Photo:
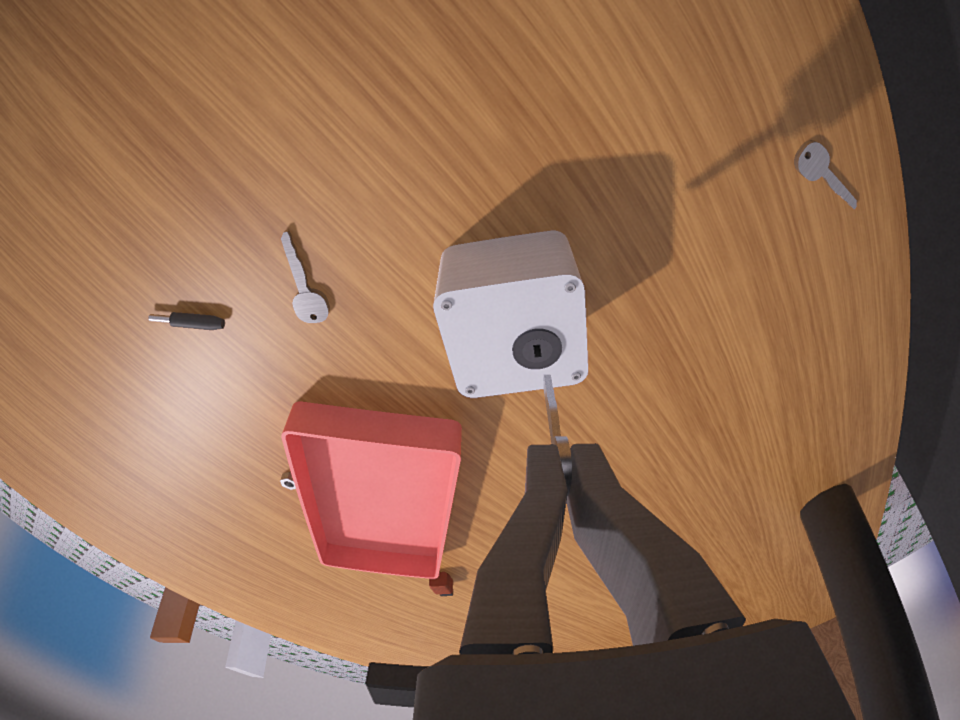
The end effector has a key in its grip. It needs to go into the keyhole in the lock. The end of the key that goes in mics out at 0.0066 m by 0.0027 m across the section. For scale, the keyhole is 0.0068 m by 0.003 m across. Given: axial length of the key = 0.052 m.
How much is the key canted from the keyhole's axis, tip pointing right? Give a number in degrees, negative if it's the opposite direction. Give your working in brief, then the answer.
Tip at (546, 376)
30 mm back along its center line: (556, 436)
If it were straight, that would be at (555, 436)
The difference has a component of 0.5 px right
At about 2.96 px/mm, that's 0.5 / 2.96 = 0.2 mm
Its back end leans asin(0.2 / 30) = 0° that way
So: 0

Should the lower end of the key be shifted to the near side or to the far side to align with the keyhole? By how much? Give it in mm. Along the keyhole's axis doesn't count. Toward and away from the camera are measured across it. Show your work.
Tip at (546, 376), keyhole at (537, 351)
Gap along the axis ≈ 17.7 mm
Pushed straight in, it lands at (542, 347)
Its miss has a component of 3.2 px to the near side
Scale that way ≈ 1.86 px/mm
Offset = 3.2 / 1.86 = 1.7 mm
So: Far side, 1.7 mm

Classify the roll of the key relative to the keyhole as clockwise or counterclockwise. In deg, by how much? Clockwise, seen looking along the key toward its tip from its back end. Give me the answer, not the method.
Clockwise, 10 degrees
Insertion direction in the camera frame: [0.00, -0.66, 0.75]
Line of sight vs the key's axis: 44 degrees
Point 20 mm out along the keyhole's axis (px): (542, 384)
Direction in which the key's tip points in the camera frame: [-0.01, -0.66, 0.75]
